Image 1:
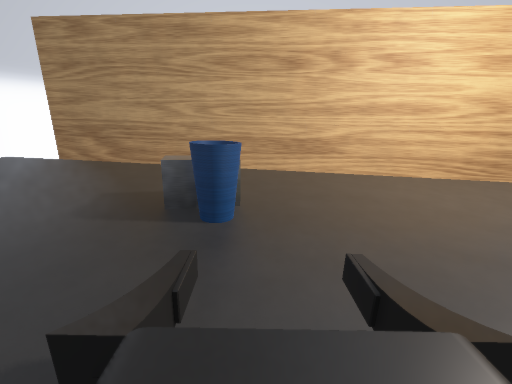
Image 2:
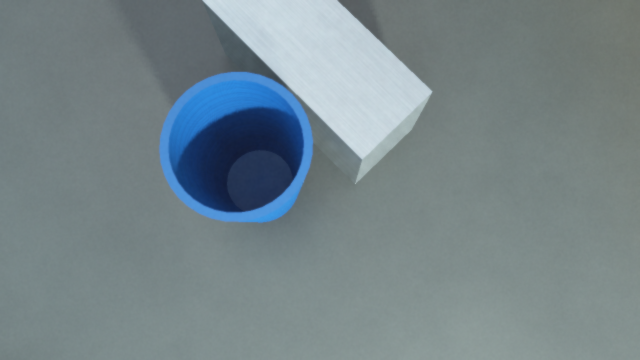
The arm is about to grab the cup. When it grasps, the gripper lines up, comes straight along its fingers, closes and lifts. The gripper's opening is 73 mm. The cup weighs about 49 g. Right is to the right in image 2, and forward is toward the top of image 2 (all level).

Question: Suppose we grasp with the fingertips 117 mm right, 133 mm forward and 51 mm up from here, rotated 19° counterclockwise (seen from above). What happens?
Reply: It's held firmly, and lifts cleanly.
